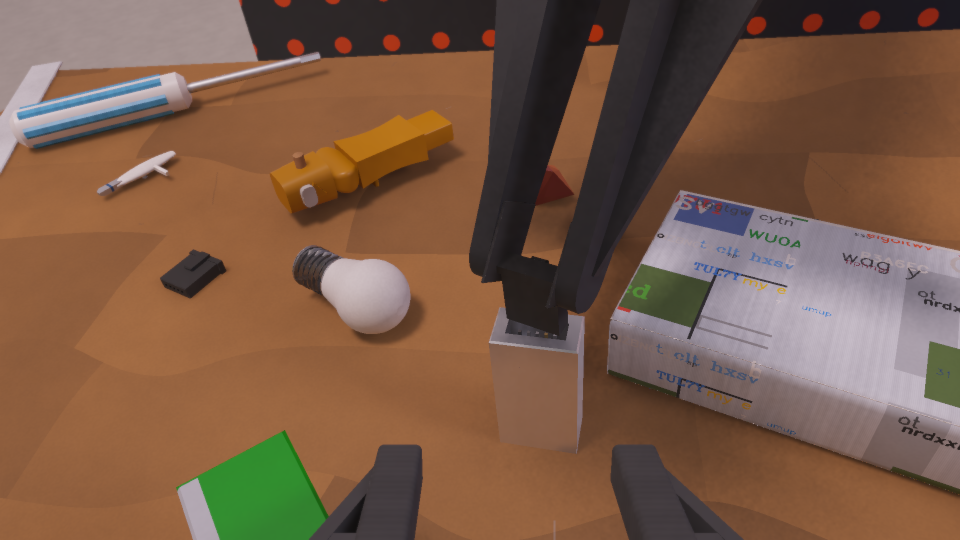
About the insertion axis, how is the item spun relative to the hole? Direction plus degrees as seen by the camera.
CW 17°
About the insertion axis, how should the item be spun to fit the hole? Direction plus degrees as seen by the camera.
CCW 17°
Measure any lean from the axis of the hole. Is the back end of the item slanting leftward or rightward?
It slants leftward.
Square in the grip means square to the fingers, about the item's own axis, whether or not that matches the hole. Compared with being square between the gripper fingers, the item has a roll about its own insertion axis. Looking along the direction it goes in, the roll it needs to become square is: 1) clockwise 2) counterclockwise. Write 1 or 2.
1
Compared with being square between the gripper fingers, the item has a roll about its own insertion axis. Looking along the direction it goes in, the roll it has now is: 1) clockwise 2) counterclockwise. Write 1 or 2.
2
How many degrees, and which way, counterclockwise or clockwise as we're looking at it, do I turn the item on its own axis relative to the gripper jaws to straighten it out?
2 degrees clockwise
